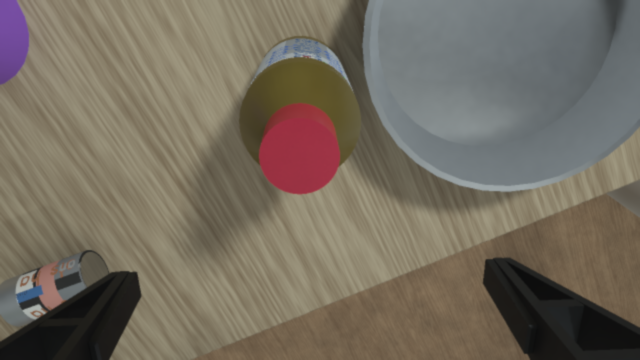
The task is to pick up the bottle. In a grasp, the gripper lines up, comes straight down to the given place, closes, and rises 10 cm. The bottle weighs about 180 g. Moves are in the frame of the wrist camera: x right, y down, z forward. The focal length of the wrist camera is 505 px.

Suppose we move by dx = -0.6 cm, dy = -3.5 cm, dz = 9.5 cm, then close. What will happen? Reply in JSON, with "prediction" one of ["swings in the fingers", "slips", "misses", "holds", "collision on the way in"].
{"prediction": "holds"}
